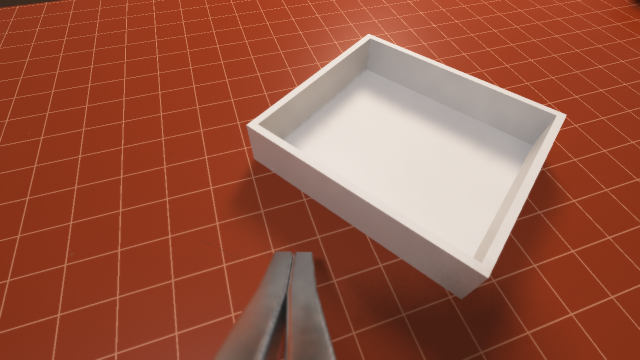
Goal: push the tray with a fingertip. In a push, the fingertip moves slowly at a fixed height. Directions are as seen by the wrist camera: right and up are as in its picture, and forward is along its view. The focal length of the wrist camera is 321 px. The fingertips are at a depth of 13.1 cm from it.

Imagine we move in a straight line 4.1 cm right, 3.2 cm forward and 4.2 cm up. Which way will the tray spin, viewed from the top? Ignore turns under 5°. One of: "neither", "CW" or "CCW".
neither
